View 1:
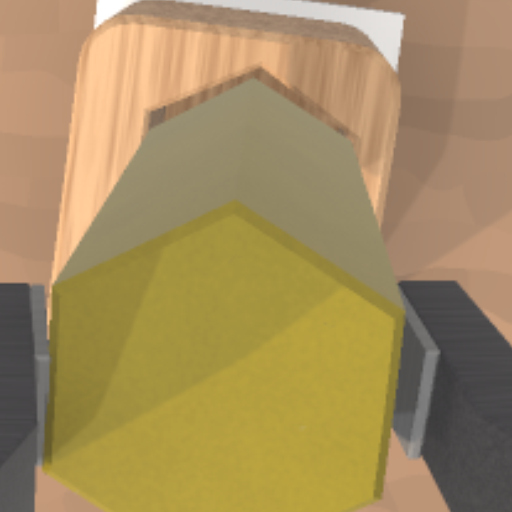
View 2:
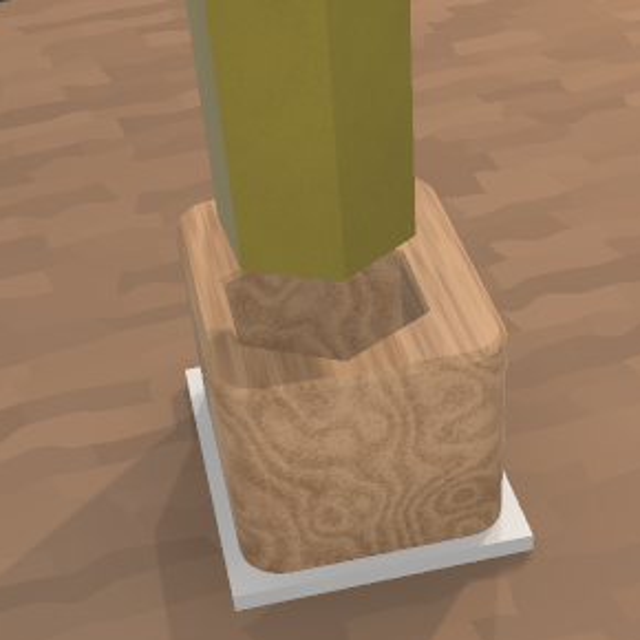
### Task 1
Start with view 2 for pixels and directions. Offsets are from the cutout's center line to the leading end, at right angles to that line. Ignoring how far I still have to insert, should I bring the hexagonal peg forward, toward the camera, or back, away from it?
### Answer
I should bring it back.
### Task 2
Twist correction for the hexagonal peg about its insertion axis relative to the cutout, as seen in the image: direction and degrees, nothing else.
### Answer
clockwise 4.7°
